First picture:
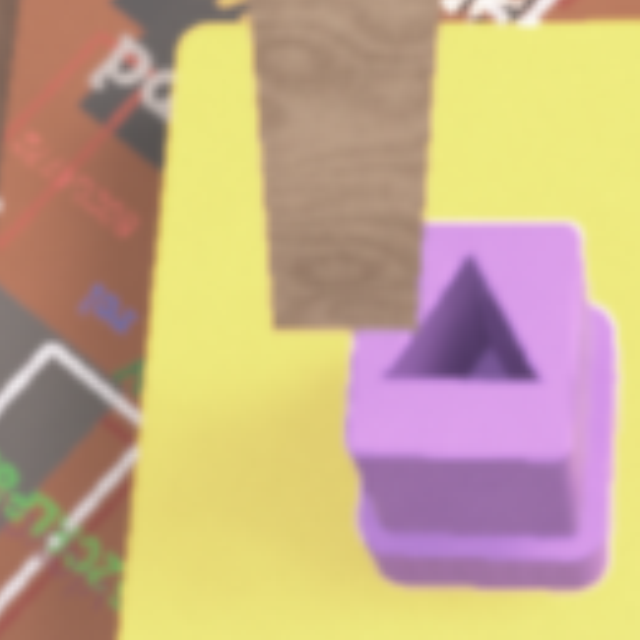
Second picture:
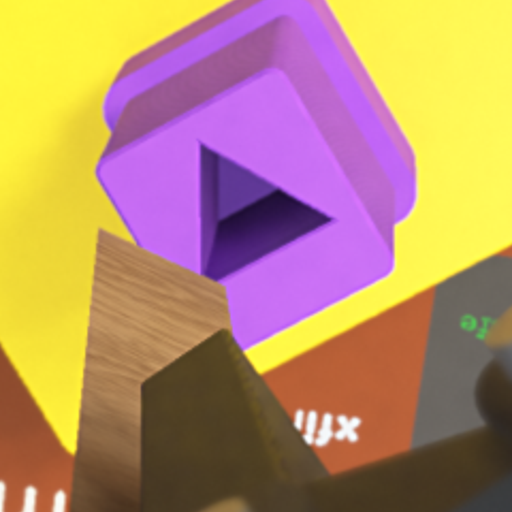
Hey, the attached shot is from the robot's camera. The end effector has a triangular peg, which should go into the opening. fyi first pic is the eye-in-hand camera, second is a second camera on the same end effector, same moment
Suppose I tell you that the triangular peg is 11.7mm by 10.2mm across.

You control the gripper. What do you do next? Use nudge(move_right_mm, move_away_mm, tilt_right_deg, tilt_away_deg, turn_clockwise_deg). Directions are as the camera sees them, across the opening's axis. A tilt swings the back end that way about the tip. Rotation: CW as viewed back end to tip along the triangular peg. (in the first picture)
nudge(8.2, -3.3, -8, 1, 4)
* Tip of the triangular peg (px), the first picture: (344, 292)
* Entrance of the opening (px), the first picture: (463, 335)
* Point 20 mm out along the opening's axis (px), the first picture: (437, 236)
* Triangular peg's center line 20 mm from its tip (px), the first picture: (344, 177)
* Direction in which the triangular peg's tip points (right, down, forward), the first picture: [0.00, 0.28, 0.96]
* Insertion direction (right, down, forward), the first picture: [0.14, 0.25, 0.96]
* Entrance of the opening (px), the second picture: (244, 218)
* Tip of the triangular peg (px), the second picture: (144, 292)
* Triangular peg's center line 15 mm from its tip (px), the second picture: (144, 333)
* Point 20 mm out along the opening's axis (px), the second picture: (227, 291)
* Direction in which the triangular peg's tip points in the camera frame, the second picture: [0.04, -0.14, 0.99]
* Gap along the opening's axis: 8.2 mm
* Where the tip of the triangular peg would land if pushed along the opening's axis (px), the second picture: (154, 263)
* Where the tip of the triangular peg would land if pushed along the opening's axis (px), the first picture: (358, 331)
